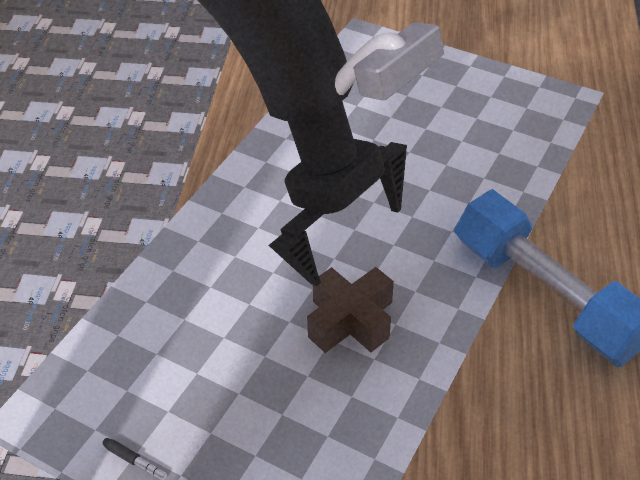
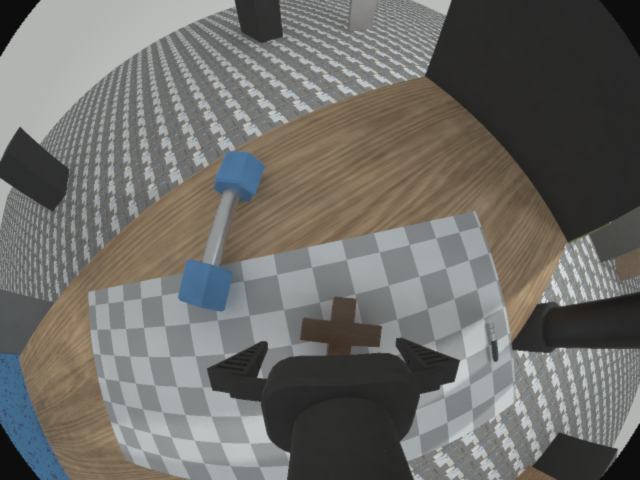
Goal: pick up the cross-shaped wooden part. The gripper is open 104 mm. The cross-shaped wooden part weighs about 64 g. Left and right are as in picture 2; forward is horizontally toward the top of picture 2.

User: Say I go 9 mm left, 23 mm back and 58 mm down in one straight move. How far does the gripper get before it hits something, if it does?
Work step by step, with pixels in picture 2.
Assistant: Path of the gripper's tip: (332, 346) to (321, 359)
Height above the table: 90 mm to 32 mm
Nothing is in the way.
Answer: All the way
